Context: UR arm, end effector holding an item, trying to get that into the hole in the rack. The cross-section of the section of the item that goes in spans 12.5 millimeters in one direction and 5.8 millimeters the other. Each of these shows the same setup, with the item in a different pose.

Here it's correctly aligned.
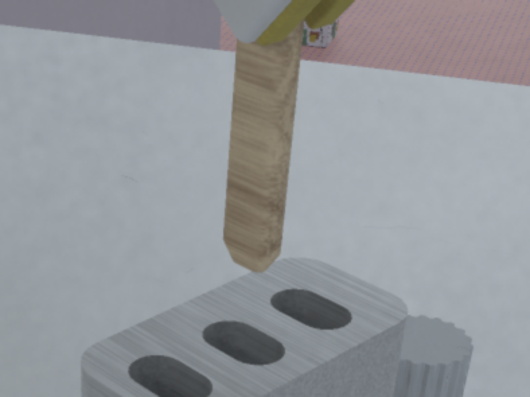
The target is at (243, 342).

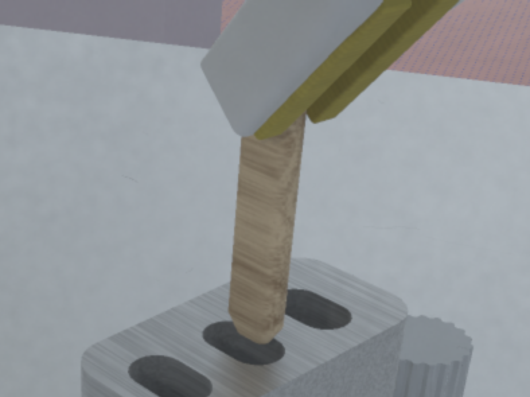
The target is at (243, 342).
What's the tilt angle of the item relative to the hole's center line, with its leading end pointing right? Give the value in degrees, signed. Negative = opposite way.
0
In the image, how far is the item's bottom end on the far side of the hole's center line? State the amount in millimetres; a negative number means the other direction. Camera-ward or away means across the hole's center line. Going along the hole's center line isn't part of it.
1.5
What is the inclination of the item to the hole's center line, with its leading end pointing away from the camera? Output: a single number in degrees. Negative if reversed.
0
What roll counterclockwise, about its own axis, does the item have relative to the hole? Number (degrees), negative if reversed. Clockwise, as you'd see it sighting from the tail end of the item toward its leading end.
0
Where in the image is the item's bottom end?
(253, 335)
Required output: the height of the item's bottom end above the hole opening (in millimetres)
0.9 mm

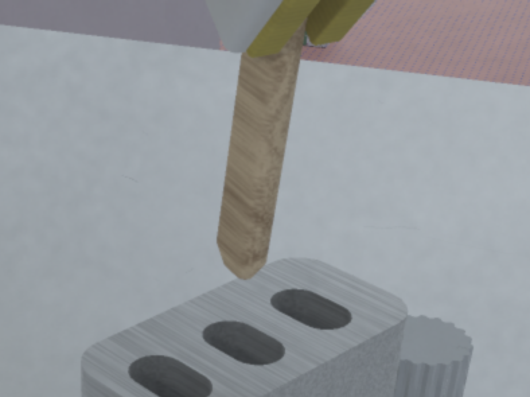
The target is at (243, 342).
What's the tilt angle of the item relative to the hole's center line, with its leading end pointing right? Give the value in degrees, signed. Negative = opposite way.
-3
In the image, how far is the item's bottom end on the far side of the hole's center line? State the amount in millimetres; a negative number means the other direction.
-0.8
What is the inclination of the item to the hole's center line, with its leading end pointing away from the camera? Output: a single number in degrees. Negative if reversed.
3
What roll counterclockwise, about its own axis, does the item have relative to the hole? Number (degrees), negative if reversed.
-14
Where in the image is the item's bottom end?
(238, 269)
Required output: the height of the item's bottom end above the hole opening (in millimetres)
16.7 mm

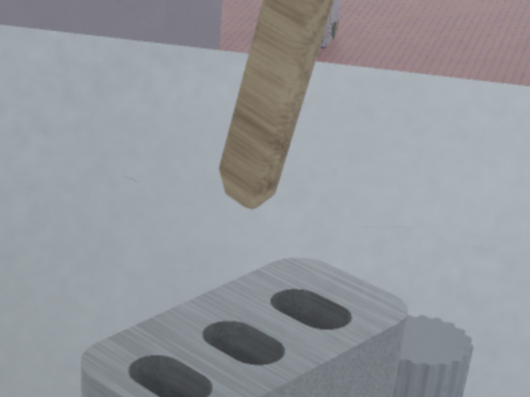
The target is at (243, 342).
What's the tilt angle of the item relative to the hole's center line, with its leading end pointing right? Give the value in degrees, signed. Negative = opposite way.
-10
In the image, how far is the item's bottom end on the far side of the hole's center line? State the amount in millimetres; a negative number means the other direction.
2.4
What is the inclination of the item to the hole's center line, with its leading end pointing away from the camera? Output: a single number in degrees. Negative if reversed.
4
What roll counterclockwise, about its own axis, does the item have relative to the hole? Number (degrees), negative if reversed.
0
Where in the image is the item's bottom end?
(241, 198)
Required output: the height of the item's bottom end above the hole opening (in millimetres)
29.7 mm

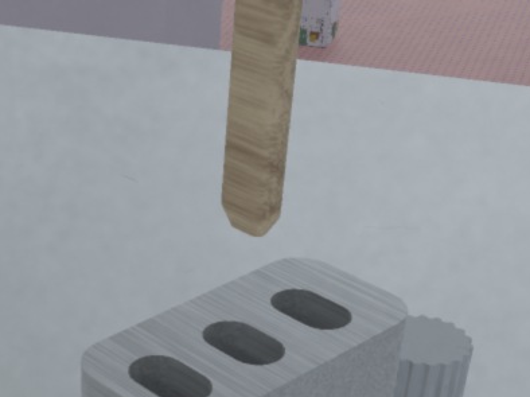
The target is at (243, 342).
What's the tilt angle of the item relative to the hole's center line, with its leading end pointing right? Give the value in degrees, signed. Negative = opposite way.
0
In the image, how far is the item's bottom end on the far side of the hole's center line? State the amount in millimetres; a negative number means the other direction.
-1.9
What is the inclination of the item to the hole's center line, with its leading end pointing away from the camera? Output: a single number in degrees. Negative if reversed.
0
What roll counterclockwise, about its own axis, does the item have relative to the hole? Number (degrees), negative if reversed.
0
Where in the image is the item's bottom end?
(248, 228)
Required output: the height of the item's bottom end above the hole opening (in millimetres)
25.8 mm

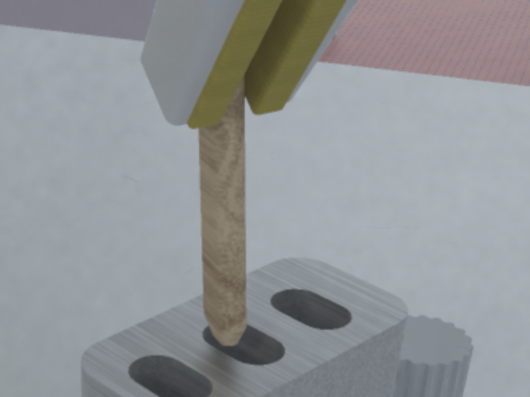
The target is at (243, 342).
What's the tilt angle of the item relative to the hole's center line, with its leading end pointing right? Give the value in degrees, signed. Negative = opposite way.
5
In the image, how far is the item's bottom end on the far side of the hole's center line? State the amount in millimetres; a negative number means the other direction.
-2.1
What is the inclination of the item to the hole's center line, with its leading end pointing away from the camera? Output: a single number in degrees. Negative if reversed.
-4
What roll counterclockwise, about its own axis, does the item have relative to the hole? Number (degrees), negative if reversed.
-24
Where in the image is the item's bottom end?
(225, 337)
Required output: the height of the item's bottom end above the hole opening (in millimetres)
2.1 mm

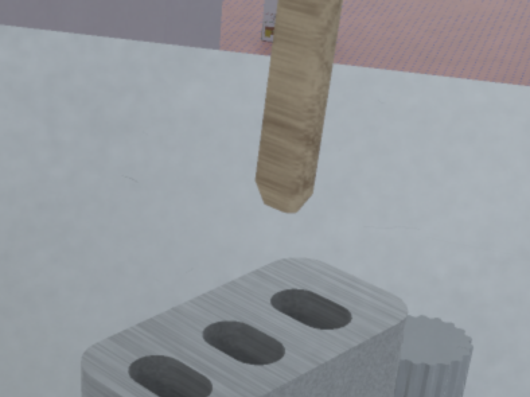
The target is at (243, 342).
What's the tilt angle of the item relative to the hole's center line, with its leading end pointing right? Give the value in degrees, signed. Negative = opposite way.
-2
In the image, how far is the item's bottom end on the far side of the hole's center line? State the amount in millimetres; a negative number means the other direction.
5.1
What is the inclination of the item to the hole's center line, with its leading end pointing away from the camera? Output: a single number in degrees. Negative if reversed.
-6
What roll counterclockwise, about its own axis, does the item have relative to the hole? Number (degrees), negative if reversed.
-2
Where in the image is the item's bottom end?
(280, 206)
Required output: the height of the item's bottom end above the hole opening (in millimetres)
27.2 mm

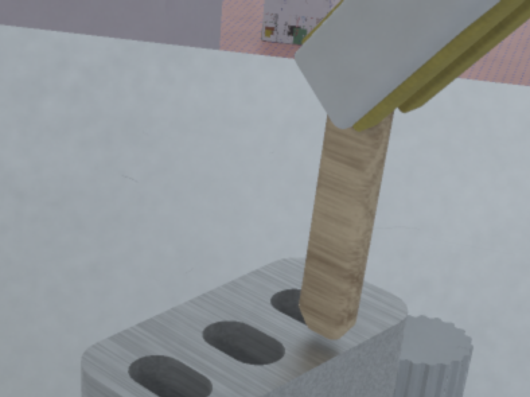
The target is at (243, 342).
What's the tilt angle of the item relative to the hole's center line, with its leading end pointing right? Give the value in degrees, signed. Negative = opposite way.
-2
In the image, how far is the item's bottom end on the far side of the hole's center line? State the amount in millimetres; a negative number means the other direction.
4.2
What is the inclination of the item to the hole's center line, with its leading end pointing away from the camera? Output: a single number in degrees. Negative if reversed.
-2
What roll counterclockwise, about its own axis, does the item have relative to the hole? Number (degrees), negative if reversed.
0
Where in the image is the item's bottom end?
(324, 331)
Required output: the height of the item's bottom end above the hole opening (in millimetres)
1.7 mm
